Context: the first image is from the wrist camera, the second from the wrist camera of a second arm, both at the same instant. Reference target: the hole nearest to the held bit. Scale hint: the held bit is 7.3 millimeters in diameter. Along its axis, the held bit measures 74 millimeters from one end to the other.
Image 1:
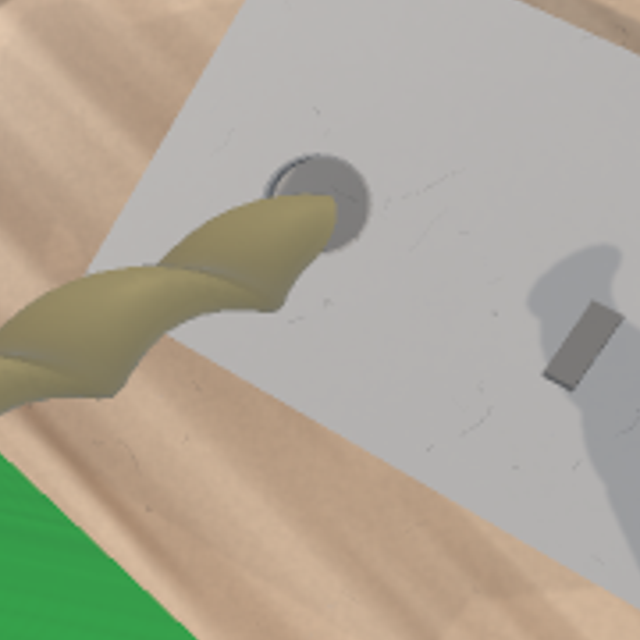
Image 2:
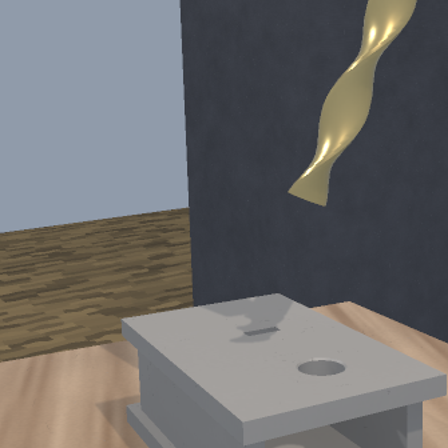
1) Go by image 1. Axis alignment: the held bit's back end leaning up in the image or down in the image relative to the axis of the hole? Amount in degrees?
13.1° down
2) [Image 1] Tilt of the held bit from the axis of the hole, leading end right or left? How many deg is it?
20.1° right
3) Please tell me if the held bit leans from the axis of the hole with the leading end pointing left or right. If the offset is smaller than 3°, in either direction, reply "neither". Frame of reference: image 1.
right
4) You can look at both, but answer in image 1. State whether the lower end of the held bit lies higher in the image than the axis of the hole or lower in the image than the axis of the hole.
lower
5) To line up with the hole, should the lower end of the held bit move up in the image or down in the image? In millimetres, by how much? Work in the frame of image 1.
1.5 mm up
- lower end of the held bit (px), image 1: (302, 236)
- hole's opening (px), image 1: (316, 205)
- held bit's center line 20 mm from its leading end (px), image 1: (131, 319)
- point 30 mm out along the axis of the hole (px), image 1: (248, 214)
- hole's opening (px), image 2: (321, 366)
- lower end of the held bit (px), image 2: (306, 198)
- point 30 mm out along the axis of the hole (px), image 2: (318, 186)
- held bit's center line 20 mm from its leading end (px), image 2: (356, 84)
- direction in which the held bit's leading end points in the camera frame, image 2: [-0.39, 0.91, 0.15]
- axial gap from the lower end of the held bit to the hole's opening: 27.6 mm
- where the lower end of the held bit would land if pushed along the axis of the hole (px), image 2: (310, 360)
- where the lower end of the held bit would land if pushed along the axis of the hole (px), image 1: (356, 224)
